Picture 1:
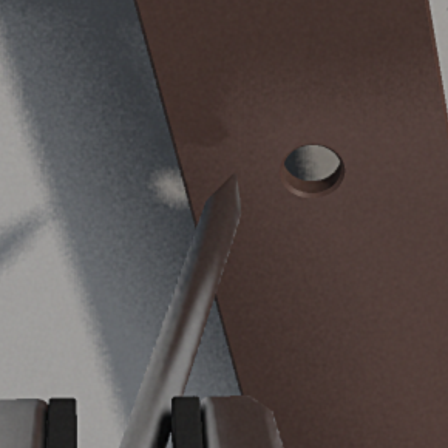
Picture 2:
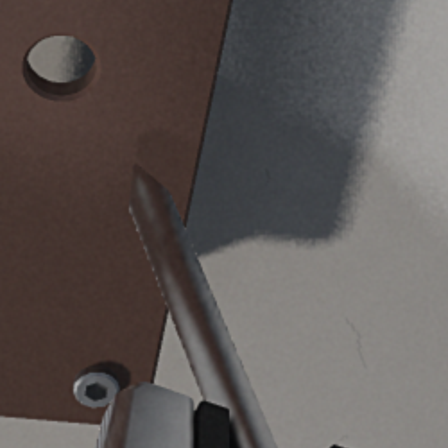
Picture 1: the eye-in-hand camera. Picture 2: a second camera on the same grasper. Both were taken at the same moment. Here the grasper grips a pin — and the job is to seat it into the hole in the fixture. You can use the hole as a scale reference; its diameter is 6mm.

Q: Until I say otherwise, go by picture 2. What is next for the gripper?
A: Swing the pin's rear end 11 degrees left, pivoting on its tip. Shift the pin 6.0 mm left and 6.2 mm towards the camera. Then push it straight in.

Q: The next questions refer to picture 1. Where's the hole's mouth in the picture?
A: [312, 171]

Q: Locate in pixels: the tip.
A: [234, 176]

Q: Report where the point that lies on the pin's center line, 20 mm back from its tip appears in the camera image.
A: [189, 309]

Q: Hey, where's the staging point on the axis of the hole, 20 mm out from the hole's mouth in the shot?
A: [316, 292]

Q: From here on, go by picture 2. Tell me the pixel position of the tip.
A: [135, 166]

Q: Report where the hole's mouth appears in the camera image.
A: [61, 68]

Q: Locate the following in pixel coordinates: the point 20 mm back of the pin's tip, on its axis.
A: [194, 310]

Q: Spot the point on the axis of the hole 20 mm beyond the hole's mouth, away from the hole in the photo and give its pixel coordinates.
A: [62, 200]

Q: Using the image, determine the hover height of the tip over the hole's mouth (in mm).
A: 6.2

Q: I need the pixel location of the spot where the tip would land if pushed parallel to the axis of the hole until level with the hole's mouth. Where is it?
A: [133, 127]

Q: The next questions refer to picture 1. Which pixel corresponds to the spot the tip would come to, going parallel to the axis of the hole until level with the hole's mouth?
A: [235, 141]

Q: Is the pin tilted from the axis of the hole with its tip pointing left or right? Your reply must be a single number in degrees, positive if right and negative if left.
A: 11

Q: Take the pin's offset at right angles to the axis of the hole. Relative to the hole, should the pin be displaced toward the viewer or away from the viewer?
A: Away from the viewer

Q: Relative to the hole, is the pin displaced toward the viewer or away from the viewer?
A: Toward the viewer
